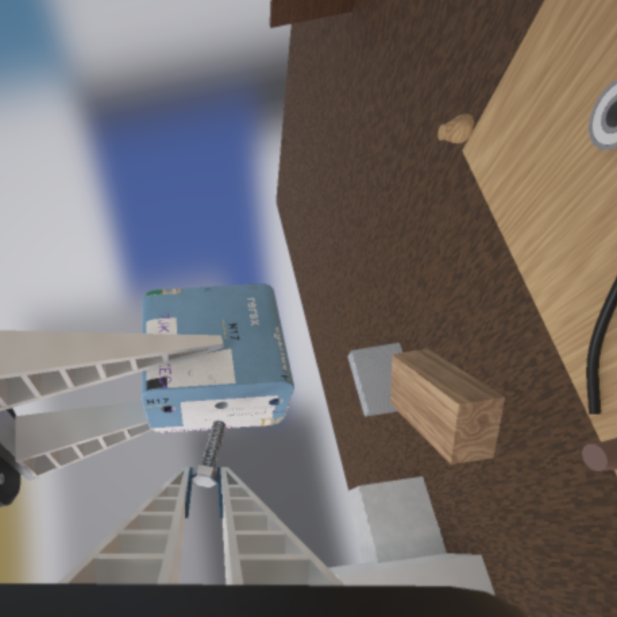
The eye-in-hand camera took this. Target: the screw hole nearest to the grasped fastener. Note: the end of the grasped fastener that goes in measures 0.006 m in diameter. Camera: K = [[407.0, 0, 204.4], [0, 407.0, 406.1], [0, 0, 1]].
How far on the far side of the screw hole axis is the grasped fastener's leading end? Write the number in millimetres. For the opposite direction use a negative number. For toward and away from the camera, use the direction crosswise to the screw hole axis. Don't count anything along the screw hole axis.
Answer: 1.1
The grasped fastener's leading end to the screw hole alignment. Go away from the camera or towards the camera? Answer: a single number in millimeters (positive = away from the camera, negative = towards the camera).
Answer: -1.1
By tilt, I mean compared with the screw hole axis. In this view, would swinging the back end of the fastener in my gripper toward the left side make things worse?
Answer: Yes
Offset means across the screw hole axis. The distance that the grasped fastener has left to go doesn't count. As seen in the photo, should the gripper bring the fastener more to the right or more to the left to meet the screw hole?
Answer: It should bring it more to the right.
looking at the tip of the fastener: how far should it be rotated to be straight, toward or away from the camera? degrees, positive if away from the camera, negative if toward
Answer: -9°
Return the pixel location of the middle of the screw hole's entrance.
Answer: [222, 405]
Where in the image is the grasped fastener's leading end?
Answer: [219, 423]
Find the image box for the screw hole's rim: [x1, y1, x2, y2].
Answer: [214, 401, 229, 409]
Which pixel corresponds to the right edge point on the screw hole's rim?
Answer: [229, 404]
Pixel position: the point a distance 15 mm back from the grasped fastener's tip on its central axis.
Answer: [211, 453]
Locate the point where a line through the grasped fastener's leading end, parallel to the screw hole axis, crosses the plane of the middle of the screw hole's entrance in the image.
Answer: [217, 407]
